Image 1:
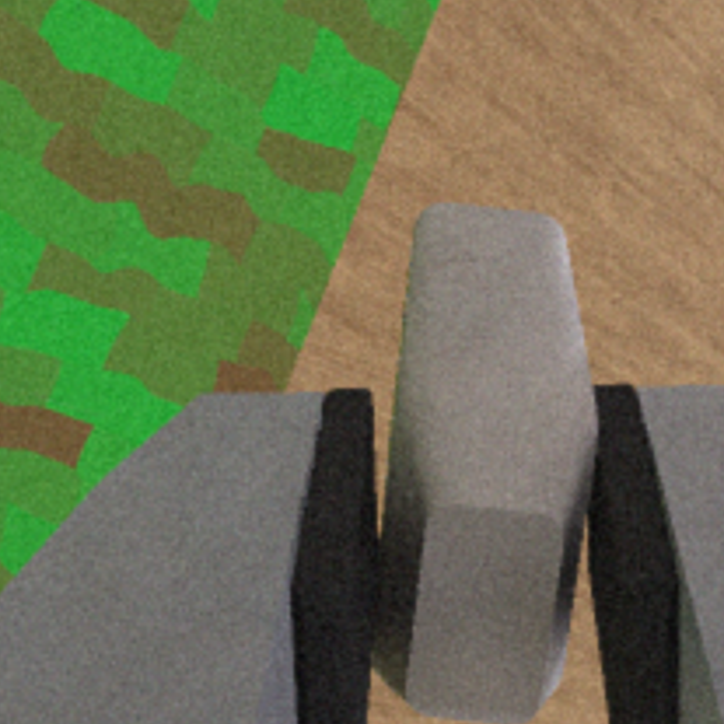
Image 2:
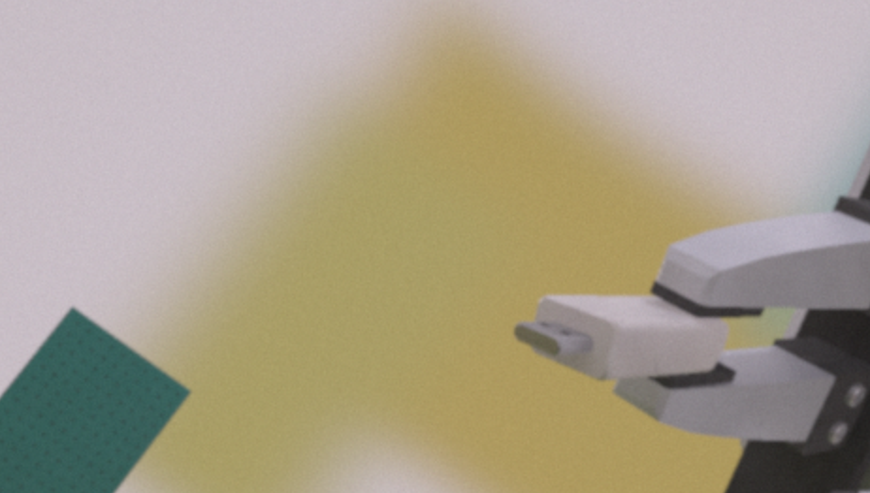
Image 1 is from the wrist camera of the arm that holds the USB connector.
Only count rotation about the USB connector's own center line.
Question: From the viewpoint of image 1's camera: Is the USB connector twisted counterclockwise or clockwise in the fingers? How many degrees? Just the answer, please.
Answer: Clockwise, 8°
